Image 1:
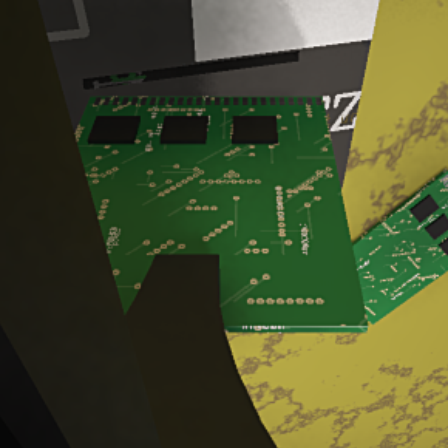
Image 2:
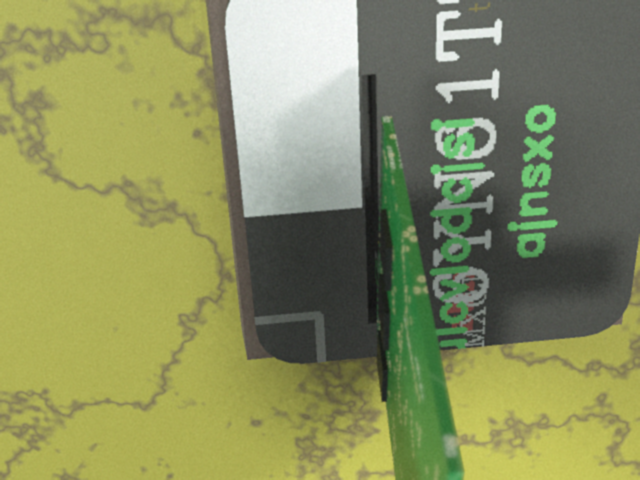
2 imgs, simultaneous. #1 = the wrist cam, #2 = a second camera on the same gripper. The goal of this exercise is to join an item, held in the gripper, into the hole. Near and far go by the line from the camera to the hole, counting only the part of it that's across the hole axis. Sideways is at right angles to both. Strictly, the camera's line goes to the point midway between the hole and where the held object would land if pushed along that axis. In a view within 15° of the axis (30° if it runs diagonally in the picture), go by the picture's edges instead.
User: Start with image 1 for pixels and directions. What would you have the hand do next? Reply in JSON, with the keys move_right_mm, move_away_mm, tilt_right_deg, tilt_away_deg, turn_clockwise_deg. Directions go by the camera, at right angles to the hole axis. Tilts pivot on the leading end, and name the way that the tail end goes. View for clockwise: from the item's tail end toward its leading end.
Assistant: {"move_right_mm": 0.1, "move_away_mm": 0.0, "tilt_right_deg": 14, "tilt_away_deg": 8, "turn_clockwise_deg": 0}
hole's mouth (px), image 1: (194, 69)
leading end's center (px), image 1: (206, 99)
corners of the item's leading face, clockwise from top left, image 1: (93, 96), (319, 96), (318, 103), (94, 103)
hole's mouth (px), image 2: (371, 208)
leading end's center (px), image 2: (383, 238)
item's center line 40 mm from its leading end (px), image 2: (412, 426)
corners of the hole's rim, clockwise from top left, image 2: (361, 74), (376, 73), (380, 322), (368, 323)
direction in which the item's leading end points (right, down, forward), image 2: [-0.04, -0.66, 0.75]
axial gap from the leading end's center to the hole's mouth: 13.2 mm
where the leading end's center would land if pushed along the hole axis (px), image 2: (371, 208)
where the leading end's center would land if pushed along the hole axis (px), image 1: (194, 69)
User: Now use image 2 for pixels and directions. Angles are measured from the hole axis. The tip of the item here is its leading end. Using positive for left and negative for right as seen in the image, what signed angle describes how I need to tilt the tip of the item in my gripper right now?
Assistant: 8°
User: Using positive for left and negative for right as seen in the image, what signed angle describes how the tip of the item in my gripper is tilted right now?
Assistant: -8°
